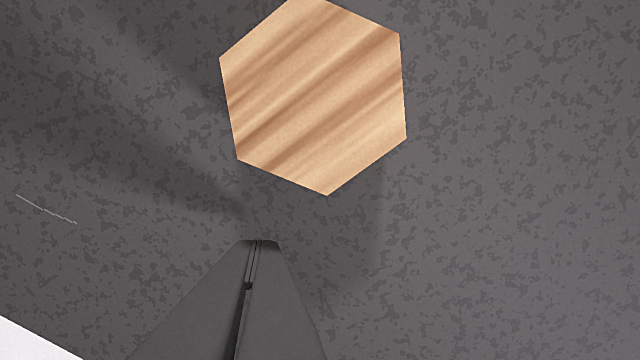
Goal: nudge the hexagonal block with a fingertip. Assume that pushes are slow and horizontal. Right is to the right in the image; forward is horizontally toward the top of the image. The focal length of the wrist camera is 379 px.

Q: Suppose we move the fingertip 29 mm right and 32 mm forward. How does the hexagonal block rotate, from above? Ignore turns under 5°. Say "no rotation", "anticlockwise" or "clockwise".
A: anticlockwise

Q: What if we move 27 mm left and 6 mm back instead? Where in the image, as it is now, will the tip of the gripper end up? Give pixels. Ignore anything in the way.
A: [175, 261]

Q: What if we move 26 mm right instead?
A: [339, 244]
